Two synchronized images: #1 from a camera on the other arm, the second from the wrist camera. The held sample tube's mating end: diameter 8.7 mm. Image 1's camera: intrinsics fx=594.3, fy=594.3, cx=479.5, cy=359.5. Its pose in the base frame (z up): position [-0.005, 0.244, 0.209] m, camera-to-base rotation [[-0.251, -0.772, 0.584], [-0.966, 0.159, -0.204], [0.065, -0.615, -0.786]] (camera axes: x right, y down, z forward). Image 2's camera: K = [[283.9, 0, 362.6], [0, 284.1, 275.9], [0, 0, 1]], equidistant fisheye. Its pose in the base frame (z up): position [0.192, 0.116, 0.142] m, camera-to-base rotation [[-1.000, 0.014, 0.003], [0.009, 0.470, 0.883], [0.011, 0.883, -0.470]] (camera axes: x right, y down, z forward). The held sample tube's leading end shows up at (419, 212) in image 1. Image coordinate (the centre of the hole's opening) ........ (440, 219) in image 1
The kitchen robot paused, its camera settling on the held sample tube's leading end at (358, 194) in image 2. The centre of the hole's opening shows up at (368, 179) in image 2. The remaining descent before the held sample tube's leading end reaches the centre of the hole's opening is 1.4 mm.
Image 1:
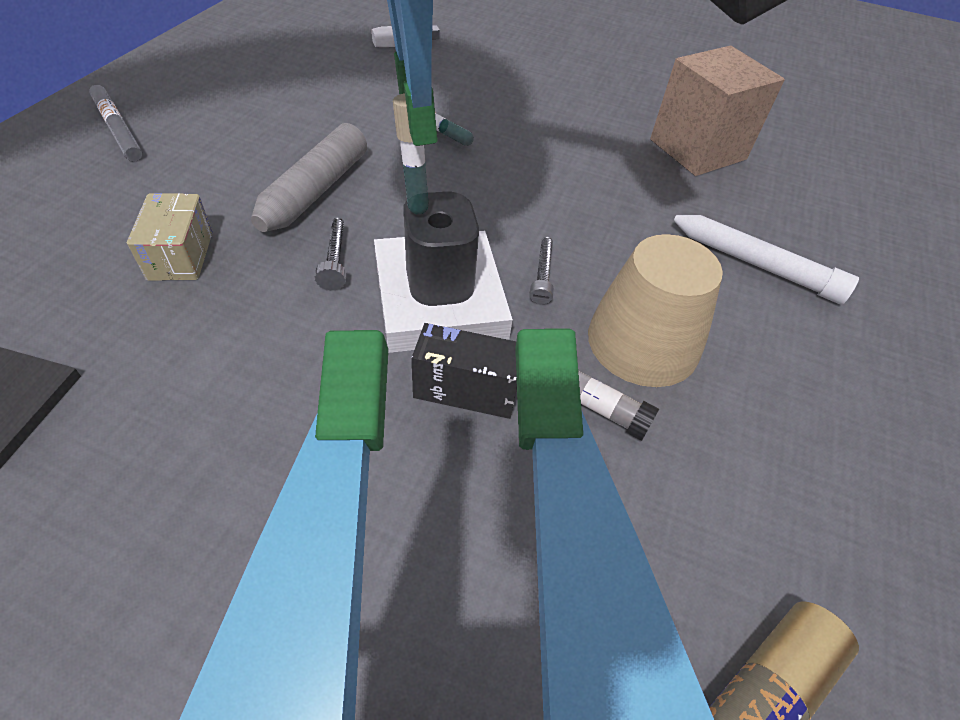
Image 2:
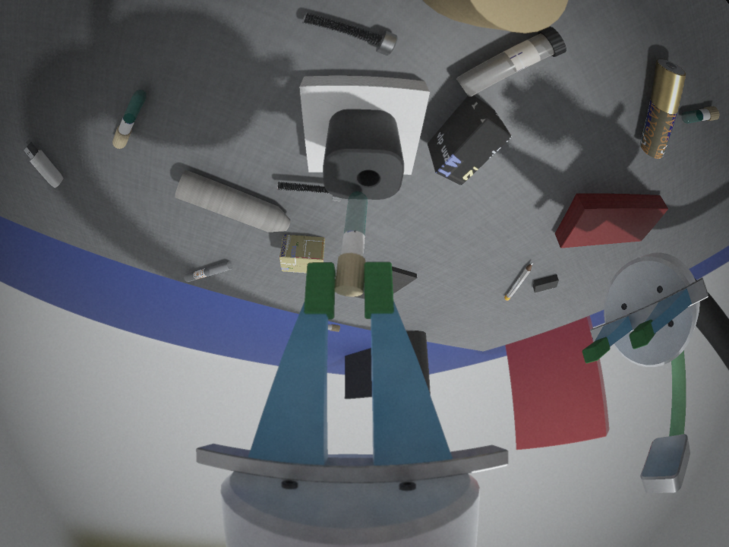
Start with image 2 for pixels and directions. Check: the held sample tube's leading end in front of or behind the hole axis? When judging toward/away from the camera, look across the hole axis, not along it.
Behind

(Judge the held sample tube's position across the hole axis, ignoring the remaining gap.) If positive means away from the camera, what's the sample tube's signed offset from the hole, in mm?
+8.0 mm

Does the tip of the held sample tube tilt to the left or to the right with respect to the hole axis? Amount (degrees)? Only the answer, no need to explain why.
Right, 5°

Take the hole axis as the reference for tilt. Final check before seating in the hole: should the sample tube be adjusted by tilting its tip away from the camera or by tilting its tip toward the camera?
It should be adjusted by tilting its tip 3° away from the camera.

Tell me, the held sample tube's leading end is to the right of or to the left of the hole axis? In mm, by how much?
Left, 4.4 mm

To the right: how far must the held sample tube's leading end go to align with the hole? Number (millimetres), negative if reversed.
4.4
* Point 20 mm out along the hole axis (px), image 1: (440, 178)
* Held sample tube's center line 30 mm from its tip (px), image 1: (412, 145)
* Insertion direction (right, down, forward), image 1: [-0.06, 0.62, 0.79]
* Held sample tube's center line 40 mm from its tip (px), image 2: (350, 273)
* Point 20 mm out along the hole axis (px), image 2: (369, 213)
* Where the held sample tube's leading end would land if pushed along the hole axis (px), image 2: (358, 191)
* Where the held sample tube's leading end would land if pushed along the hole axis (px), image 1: (419, 215)
